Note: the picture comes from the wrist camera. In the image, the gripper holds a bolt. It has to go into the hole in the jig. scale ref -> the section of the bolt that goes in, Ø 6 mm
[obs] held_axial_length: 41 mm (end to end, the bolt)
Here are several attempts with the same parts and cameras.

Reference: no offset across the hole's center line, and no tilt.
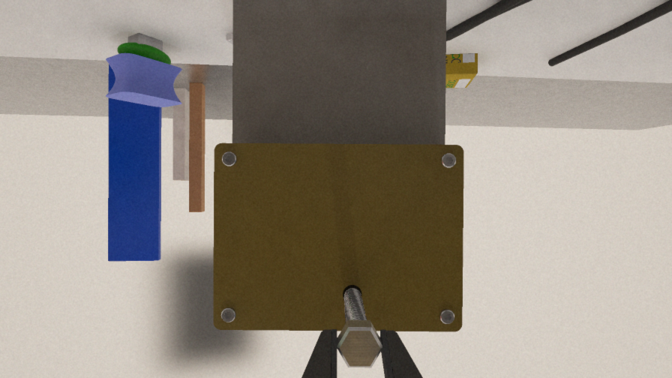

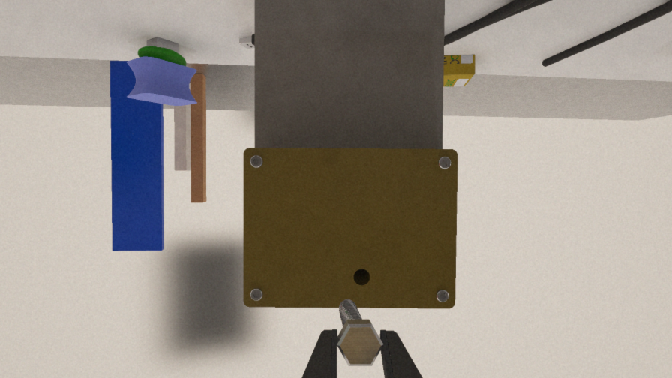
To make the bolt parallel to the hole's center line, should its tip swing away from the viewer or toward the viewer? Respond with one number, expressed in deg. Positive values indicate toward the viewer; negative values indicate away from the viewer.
+7.1
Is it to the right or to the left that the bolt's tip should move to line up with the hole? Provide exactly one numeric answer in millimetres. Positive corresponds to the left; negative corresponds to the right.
-7
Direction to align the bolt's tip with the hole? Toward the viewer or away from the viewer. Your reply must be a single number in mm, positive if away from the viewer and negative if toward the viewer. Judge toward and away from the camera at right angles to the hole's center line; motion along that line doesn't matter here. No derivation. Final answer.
-3
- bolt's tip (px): [347, 307]
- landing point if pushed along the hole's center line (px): [345, 286]
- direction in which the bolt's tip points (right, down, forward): [-0.04, 0.10, 0.99]

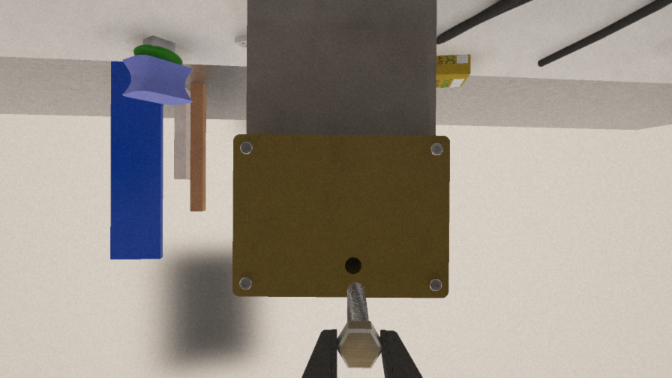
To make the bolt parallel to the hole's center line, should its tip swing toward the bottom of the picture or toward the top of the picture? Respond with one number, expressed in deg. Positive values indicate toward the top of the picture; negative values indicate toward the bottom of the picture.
-3.3
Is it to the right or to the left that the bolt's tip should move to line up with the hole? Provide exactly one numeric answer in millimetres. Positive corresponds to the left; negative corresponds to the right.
0
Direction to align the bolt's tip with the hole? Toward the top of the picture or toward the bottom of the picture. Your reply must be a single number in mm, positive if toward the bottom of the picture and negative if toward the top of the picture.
-4
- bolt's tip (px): [356, 290]
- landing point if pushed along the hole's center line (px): [353, 275]
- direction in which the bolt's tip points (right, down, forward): [0.03, -0.07, 1.00]

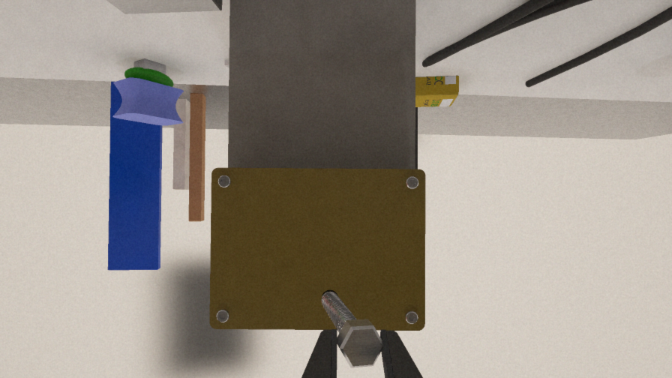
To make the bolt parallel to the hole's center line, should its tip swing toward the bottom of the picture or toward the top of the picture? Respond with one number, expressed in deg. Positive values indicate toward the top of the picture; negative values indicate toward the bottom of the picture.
+0.3
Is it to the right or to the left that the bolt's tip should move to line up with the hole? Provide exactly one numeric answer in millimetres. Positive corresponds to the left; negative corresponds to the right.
0
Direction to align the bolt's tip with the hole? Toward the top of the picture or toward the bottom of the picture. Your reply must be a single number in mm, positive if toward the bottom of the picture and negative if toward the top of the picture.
+6
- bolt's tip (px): [329, 300]
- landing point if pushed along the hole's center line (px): [330, 283]
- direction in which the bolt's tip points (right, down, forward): [-0.20, 0.02, 0.98]

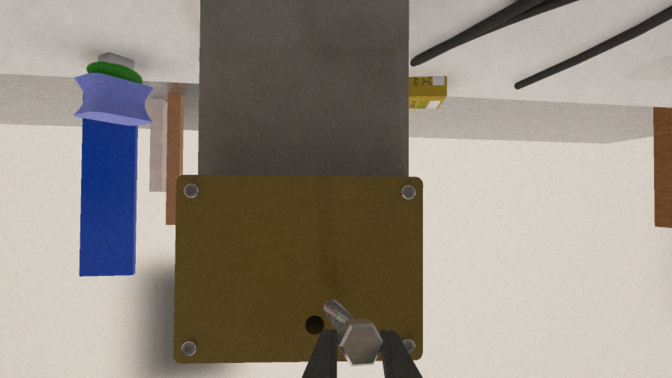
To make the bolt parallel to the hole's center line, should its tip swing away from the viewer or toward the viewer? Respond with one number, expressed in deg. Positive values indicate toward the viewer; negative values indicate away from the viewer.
+4.1
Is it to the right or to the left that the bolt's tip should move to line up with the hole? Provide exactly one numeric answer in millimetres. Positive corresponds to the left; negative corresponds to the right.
+6
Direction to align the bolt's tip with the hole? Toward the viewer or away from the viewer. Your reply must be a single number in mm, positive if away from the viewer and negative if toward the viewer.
+7
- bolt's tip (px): [331, 308]
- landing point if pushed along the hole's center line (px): [331, 304]
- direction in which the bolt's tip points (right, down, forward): [-0.18, 0.10, 0.98]

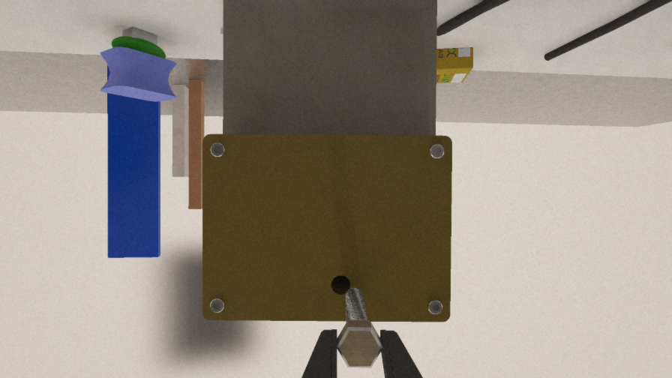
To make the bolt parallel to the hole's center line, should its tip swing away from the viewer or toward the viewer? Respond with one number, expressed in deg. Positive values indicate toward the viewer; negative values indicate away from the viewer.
+0.3
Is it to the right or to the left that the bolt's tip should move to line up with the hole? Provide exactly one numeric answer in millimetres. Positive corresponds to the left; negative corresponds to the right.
+4
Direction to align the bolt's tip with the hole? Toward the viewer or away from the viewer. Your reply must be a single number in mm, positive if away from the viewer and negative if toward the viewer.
-3
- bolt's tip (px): [354, 296]
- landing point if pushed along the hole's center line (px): [353, 293]
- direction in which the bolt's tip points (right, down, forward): [0.01, -0.01, 1.00]

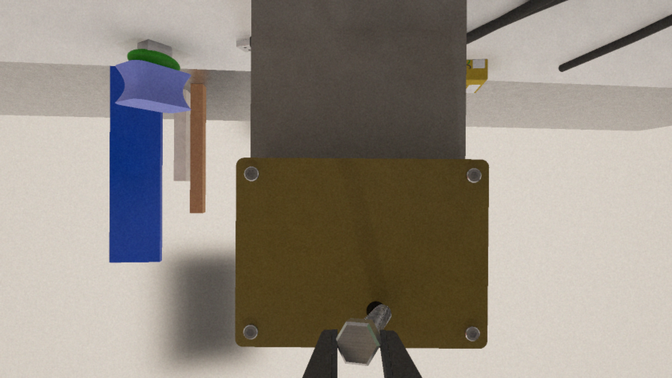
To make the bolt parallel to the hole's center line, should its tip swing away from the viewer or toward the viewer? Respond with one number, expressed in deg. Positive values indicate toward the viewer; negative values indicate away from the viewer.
+13.1
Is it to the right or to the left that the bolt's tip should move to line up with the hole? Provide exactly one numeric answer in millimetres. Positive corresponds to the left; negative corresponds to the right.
+2
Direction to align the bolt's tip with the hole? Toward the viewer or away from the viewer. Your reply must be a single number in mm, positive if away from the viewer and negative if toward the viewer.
-1
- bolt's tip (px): [382, 313]
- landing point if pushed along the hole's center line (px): [382, 311]
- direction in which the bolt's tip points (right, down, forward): [0.26, 0.14, 0.95]

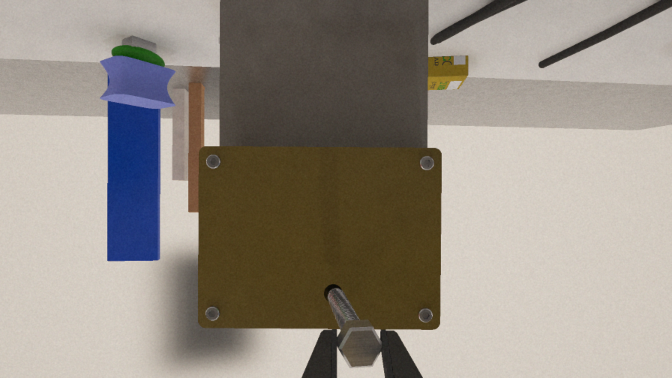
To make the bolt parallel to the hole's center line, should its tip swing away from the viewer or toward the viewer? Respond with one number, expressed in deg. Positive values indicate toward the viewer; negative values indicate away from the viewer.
0.0
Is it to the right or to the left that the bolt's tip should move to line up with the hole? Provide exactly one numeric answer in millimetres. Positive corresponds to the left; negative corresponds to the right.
+1
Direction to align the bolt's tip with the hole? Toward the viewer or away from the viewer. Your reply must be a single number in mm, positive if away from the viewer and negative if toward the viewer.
+1
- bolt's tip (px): [335, 296]
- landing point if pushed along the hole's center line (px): [336, 291]
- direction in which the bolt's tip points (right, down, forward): [-0.14, -0.01, 0.99]
